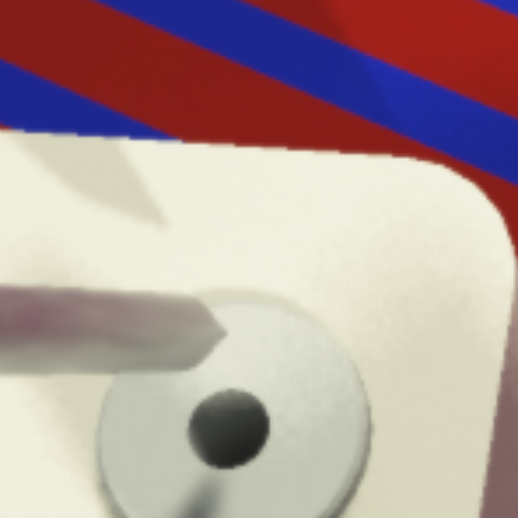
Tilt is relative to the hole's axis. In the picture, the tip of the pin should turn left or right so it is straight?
left

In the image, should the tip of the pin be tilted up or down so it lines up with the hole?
down

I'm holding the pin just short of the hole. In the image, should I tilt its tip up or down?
Down

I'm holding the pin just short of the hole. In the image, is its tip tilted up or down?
Up

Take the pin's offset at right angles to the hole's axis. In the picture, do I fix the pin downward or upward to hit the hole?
Fix it downward in the picture.

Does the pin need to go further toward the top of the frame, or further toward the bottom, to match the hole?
Further toward the bottom

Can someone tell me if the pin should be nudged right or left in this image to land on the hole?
It should be nudged left.

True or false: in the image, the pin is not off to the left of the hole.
True

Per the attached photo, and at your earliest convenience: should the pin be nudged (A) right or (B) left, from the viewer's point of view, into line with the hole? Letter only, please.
B
